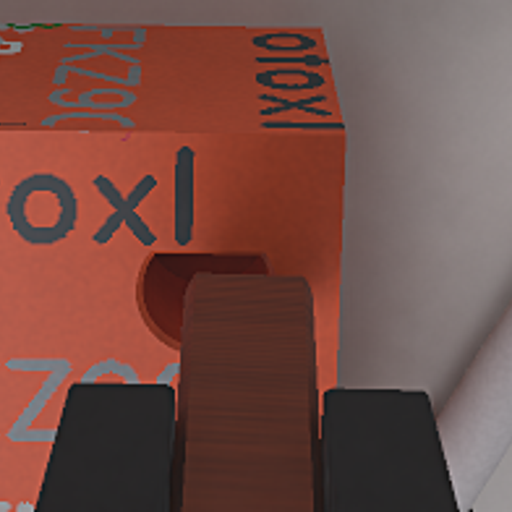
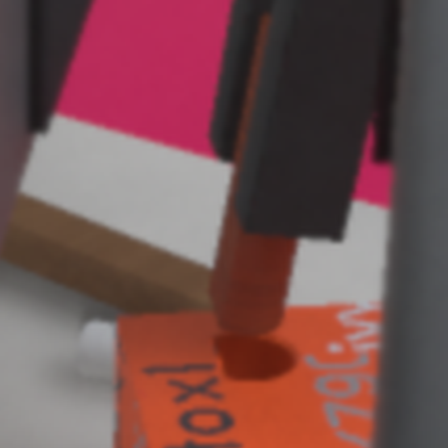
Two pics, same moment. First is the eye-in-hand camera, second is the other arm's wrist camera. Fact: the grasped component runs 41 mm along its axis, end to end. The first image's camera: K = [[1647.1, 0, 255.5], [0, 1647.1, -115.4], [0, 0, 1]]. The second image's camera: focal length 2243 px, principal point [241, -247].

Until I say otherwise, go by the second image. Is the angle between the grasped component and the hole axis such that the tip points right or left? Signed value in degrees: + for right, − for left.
-9
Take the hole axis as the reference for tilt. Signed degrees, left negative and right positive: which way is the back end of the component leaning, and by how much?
+9°
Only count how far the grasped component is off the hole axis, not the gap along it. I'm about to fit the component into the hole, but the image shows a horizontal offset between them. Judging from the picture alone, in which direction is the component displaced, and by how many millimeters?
Left, 1.5 mm.
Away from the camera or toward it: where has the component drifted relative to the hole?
Away from it
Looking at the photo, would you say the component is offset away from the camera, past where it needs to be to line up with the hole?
Yes
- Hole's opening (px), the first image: [207, 291]
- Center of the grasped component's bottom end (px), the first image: [248, 306]
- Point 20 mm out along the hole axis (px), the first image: [206, 399]
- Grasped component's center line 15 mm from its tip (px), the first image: [247, 410]
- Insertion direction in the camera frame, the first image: [-0.03, -0.21, 0.98]
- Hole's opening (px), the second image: [248, 355]
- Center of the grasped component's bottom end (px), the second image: [238, 312]
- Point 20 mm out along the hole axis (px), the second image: [253, 218]
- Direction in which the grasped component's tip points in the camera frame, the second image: [-0.18, 0.96, 0.23]
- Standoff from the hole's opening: 0.44 cm
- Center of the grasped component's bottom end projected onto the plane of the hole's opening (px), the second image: [237, 341]
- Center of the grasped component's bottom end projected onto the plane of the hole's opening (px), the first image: [247, 284]
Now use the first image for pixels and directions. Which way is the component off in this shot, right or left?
It's off to the right.
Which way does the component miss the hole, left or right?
right
